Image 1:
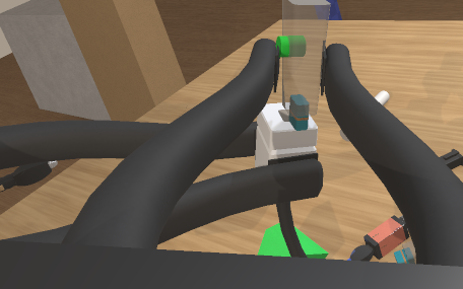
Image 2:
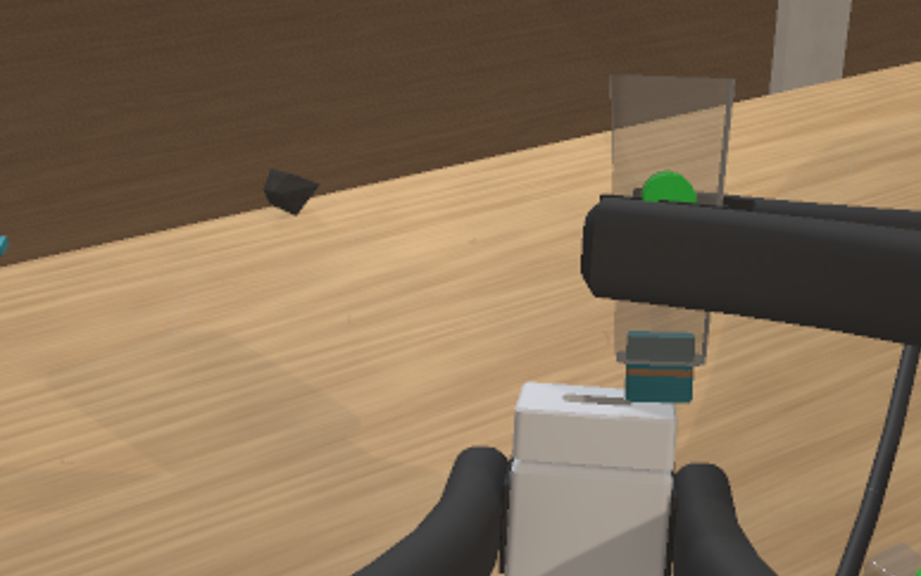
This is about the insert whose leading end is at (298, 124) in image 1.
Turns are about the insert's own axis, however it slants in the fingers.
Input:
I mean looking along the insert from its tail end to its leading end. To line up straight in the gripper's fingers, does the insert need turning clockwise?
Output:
Yes
